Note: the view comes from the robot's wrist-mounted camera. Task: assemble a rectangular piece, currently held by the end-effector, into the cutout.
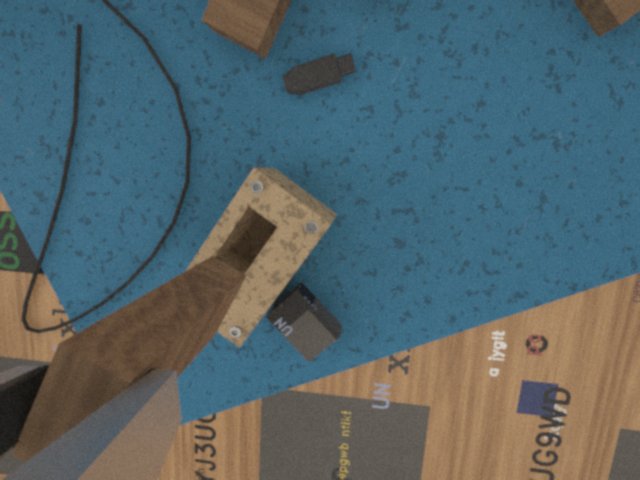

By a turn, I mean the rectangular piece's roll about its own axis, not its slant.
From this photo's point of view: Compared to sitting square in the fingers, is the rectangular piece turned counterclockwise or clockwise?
clockwise
